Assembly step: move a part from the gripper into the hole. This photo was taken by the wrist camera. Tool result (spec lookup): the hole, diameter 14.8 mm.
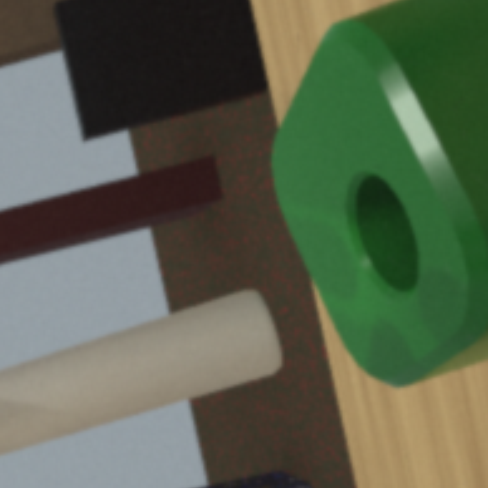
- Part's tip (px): (267,329)
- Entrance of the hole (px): (380,236)
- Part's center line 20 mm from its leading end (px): (108,379)
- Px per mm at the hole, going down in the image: 8.2
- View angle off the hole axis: 67°
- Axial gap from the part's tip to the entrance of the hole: 16.1 mm
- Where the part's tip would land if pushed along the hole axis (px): (397,284)

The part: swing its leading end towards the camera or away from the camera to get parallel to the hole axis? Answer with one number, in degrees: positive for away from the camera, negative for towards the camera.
+7

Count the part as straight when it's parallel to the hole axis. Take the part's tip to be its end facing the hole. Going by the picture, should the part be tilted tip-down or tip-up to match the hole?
tip-up

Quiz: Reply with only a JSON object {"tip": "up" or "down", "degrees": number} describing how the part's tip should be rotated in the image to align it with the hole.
{"tip": "up", "degrees": 2}

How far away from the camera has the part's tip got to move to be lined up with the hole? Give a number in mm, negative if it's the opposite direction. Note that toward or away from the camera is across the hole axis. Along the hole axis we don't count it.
-0.1

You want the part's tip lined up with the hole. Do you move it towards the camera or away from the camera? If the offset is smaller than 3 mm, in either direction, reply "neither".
neither
